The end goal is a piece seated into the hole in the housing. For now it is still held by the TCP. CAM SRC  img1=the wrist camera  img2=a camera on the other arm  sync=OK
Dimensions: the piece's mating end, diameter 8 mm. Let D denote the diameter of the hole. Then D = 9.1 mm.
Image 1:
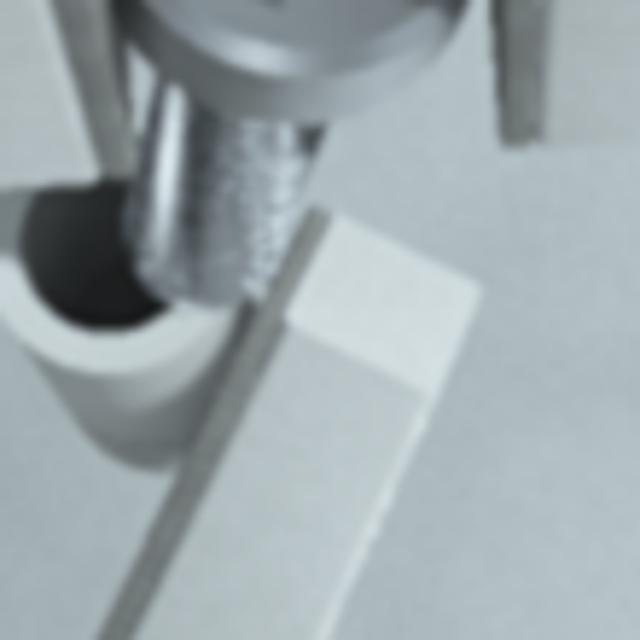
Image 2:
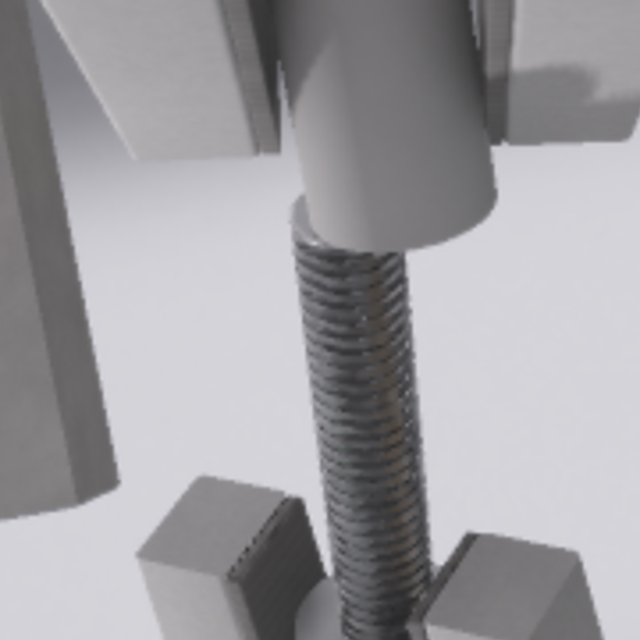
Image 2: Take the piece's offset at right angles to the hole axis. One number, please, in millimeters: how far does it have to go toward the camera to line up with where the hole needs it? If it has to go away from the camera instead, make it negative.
+2.5 mm
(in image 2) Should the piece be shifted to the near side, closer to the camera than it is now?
Yes
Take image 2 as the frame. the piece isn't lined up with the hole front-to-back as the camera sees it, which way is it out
back, away from the camera
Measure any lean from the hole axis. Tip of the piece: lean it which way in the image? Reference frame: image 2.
Left
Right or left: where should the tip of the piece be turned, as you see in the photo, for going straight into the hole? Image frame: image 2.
left
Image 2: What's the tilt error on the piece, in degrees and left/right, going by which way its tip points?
3° right
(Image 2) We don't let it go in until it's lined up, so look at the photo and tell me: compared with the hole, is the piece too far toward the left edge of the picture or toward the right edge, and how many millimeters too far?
Toward the left edge, 4.0 mm
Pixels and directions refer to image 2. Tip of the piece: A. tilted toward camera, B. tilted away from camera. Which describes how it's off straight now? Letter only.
A
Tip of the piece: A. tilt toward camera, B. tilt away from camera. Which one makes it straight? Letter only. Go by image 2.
B
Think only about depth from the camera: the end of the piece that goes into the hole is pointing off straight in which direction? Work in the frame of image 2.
Toward the camera
